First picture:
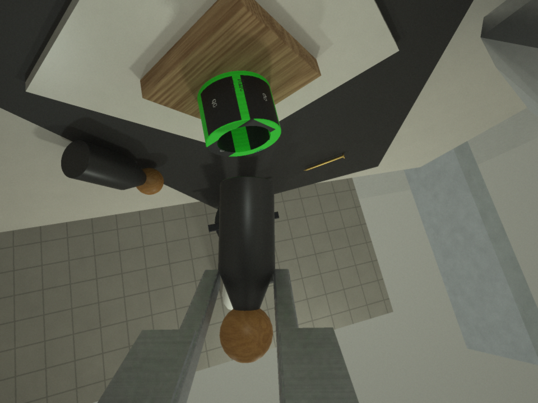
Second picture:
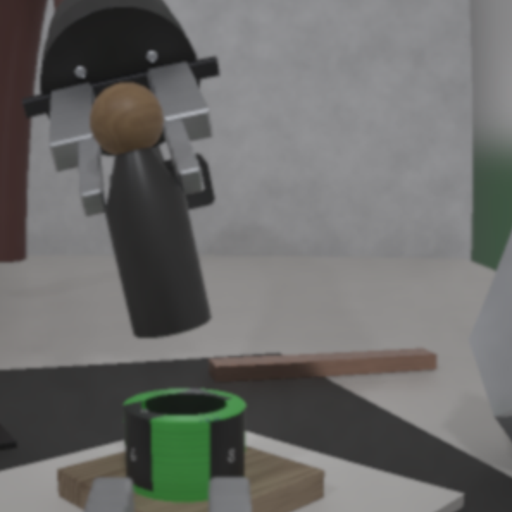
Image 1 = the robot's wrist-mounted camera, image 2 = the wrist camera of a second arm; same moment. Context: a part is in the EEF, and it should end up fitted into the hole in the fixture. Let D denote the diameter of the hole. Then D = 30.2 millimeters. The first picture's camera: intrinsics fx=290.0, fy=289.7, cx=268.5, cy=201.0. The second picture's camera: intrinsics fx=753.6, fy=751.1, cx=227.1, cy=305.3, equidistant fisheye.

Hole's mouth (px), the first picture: (244, 140)
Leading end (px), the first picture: (247, 183)
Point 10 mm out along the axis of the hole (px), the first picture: (247, 156)
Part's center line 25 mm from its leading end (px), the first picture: (247, 231)
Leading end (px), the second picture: (172, 326)
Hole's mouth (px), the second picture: (184, 403)
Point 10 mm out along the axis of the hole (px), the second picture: (183, 375)
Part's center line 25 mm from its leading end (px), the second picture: (156, 256)
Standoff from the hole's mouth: 27 mm
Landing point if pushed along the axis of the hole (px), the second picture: (173, 400)
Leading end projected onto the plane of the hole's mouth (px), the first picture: (237, 137)
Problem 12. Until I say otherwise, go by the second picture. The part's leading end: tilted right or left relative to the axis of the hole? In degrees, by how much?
12° right
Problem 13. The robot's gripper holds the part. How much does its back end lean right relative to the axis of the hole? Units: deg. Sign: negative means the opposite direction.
-12
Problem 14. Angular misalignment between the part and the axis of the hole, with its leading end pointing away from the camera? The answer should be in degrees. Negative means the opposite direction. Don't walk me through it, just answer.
3
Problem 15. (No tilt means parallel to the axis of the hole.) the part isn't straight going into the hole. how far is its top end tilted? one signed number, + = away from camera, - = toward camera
-3°
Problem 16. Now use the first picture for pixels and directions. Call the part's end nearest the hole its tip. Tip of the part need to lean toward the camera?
No
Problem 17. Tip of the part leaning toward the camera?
Yes
